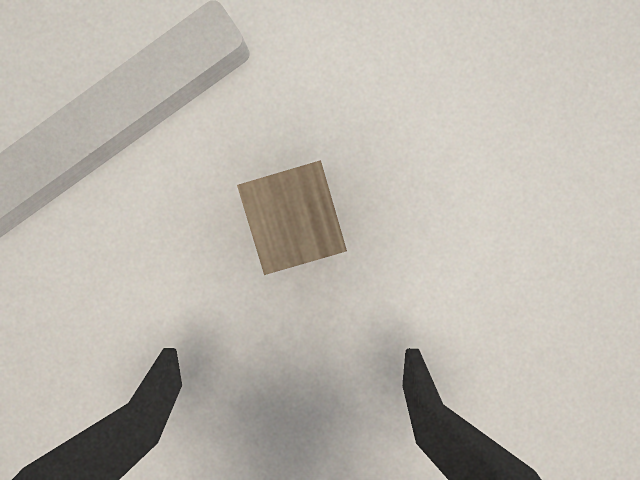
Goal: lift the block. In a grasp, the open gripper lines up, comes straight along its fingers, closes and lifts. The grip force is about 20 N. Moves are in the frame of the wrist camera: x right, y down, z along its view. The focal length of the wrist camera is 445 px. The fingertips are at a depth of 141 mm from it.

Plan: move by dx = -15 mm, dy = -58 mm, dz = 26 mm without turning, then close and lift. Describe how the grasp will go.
It's held firmly, and lifts cleanly.

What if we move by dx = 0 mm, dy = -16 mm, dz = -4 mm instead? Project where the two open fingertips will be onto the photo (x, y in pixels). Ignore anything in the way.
(175, 320) and (406, 320)

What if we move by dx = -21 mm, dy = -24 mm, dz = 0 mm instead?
(114, 291) and (338, 291)

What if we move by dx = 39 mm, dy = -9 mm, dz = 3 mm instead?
(302, 336) and (522, 336)
